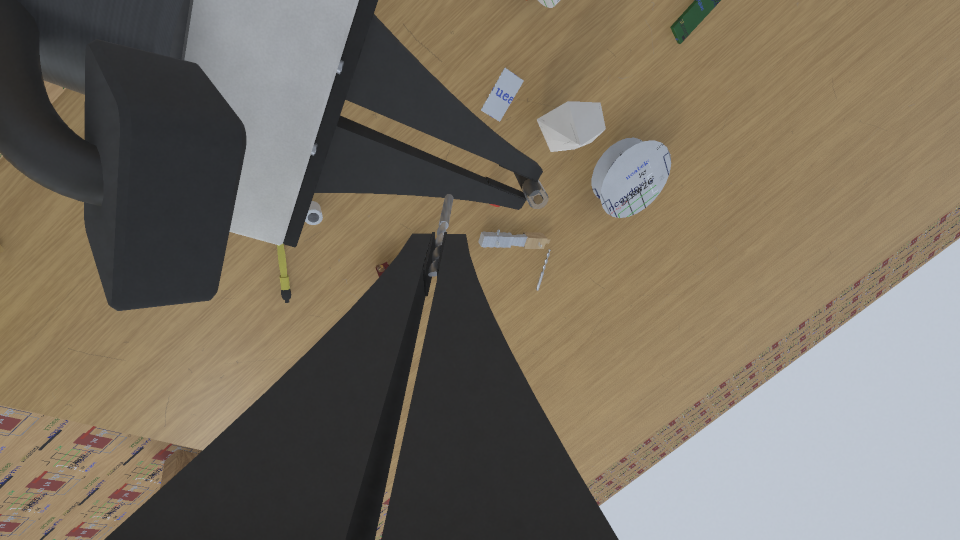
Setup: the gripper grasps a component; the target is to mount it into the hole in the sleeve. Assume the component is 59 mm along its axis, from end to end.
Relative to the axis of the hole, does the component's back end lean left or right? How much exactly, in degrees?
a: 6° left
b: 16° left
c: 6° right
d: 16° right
a
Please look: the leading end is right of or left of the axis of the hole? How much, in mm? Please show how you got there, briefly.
Leading end at (449, 197), hole at (538, 199)
Gap along the axis ≈ 27.8 mm
Pushed straight in, it lands at (446, 173)
Its miss has a component of 78.2 px left
Scale that way ≈ 2.15 px/mm
Offset = 78.2 / 2.15 = 36.4 mm
So: 36.4 mm left
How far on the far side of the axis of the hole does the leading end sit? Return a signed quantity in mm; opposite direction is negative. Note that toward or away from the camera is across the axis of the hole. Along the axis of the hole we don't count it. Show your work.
Leading end at (449, 197), hole at (538, 199)
Gap along the axis ≈ 27.8 mm
Pushed straight in, it lands at (446, 173)
Its miss has a component of 56.0 px closer to the camera
Scale that way ≈ 1.99 px/mm
Offset = 56.0 / 1.99 = 28.1 mm
So: -28.1
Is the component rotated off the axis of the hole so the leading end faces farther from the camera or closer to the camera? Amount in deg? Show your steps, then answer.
Leading end at (449, 197)
50 mm back along its center line: (436, 258)
If it were straight, that would be at (456, 263)
The difference has a component of 10.0 px closer to the camera
At about 2.87 px/mm, that's 10.0 / 2.87 = 3.5 mm
Its back end leans asin(3.5 / 50) = 4° that way, so its leading end points farther from the camera
So: 4° farther
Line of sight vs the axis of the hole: 27°
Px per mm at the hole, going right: 2.1
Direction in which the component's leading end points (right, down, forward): [0.01, -0.51, 0.86]
